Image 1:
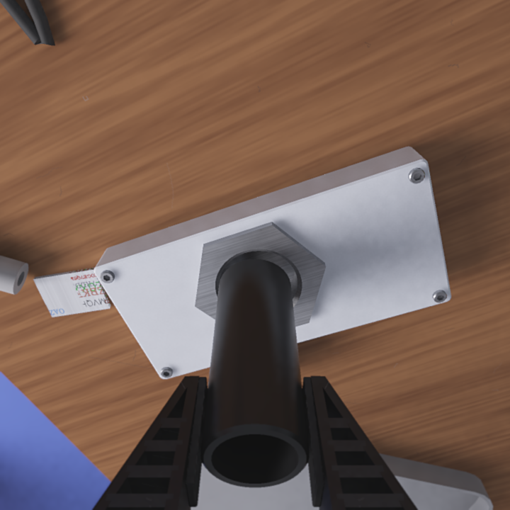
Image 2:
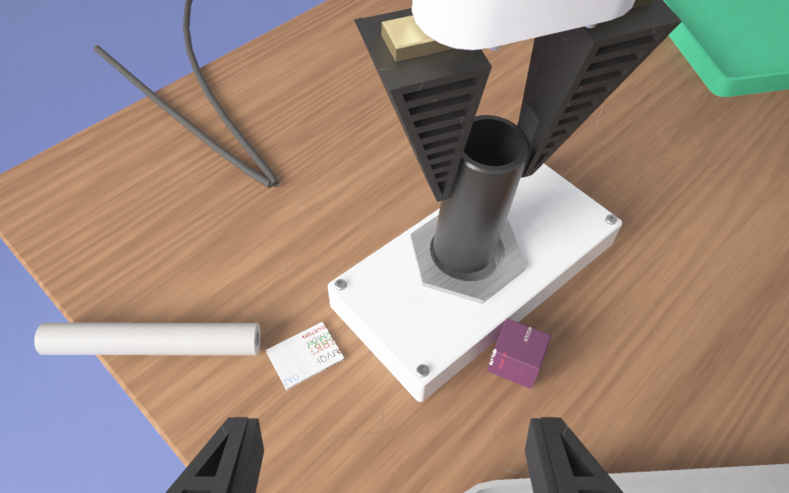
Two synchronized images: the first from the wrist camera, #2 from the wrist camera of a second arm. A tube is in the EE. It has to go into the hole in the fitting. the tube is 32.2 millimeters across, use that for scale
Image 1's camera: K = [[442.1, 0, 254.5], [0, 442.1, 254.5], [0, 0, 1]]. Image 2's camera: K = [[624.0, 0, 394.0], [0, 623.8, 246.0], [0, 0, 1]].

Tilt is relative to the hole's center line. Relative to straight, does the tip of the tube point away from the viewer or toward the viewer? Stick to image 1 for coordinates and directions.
toward
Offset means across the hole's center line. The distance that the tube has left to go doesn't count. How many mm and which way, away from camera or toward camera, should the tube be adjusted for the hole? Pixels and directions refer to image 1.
1 mm away from the camera.
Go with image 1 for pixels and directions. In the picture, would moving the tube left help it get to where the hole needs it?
No
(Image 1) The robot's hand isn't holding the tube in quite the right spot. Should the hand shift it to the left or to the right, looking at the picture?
It should shift it to the right.
